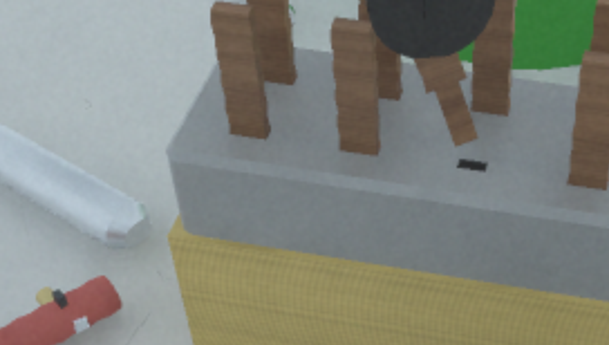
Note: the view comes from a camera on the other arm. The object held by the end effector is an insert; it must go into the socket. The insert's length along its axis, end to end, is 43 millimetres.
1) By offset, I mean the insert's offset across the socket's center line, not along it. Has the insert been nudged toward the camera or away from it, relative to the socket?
Toward it

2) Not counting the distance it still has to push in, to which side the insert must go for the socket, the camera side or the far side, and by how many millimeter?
To the far side, 3.6 mm.

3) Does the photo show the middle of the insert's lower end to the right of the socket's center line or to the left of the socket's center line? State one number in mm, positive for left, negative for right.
1.5

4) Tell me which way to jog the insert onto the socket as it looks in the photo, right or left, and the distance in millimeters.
Right, 1.5 millimeters

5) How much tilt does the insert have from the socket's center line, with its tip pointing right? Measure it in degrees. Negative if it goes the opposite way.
17

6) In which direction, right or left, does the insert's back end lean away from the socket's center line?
Left

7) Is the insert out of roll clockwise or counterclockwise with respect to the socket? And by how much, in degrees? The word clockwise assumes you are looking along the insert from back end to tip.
Can't tell exactly from this view: probably between 2° counterclockwise and 36° counterclockwise. A closer look or another angle would help.

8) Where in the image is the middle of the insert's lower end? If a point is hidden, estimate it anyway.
[465, 140]

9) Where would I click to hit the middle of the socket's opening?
[472, 165]

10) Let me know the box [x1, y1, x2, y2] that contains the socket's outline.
[457, 159, 487, 171]

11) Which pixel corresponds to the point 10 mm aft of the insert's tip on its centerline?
[451, 99]

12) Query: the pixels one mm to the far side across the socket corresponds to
3.1

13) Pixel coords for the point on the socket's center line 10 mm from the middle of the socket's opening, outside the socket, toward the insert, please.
[473, 125]

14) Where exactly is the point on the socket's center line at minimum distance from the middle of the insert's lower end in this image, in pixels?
[473, 128]

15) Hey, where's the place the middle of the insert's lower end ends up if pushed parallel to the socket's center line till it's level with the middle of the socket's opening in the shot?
[465, 176]

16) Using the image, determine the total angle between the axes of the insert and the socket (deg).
17
